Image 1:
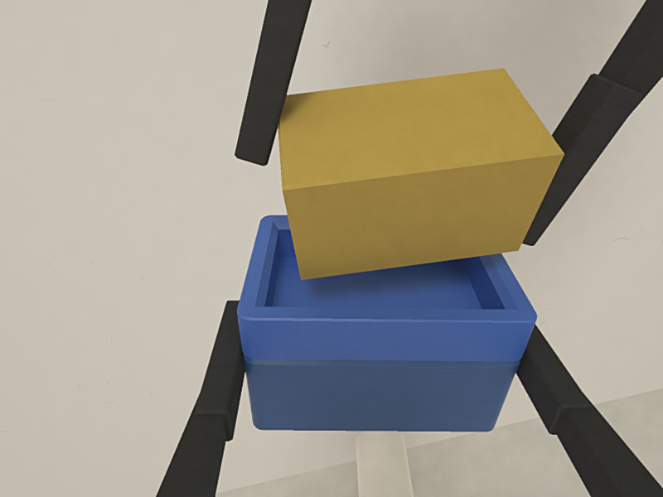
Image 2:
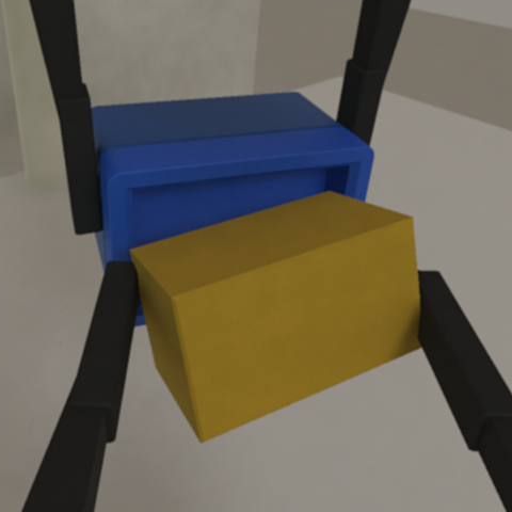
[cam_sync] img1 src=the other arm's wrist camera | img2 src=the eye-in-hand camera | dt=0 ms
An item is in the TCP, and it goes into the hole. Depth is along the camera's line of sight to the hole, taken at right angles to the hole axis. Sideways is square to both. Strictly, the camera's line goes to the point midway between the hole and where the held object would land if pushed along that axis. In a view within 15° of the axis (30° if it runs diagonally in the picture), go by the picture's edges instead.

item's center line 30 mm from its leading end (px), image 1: (405, 126)
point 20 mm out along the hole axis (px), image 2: (275, 286)
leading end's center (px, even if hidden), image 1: (396, 220)
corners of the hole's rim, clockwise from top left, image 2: (133, 194), (353, 168), (333, 275), (137, 310)
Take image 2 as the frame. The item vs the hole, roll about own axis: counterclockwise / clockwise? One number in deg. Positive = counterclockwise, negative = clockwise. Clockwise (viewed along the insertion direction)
+6
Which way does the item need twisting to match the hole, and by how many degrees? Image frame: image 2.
Clockwise, 6°
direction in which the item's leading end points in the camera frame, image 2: [-0.37, -0.17, 0.91]
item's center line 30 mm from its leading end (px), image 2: (309, 323)
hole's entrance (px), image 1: (378, 259)
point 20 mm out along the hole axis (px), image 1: (385, 194)
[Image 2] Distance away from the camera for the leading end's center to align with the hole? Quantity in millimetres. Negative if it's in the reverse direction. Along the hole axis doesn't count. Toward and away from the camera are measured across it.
-0.4
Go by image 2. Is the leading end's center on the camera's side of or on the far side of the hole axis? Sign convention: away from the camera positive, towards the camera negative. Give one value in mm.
+0.4
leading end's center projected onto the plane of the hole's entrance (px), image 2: (230, 250)
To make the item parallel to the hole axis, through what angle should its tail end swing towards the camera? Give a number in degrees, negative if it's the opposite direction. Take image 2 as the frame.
-14
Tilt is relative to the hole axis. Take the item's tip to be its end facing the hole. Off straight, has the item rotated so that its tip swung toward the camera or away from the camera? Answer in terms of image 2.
Away from the camera
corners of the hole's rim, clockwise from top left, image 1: (278, 224), (467, 226), (507, 304), (263, 301)
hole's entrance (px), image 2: (245, 239)
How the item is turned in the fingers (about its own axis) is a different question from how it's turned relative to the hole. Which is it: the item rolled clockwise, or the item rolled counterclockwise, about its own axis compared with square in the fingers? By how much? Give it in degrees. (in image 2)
counterclockwise, 13 degrees
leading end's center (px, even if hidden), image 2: (244, 275)
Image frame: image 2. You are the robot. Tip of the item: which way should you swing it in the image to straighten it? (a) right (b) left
a
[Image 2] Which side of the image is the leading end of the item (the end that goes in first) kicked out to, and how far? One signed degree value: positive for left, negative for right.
13°
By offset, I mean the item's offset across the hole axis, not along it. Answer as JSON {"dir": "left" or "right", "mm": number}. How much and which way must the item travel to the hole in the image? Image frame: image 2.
{"dir": "right", "mm": 4.9}
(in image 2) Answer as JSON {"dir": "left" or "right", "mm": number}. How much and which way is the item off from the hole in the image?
{"dir": "left", "mm": 4.9}
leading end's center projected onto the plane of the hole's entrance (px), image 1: (392, 253)
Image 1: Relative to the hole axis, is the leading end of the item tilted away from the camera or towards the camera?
away
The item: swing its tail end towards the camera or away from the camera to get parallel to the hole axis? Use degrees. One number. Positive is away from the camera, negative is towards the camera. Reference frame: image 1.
+19
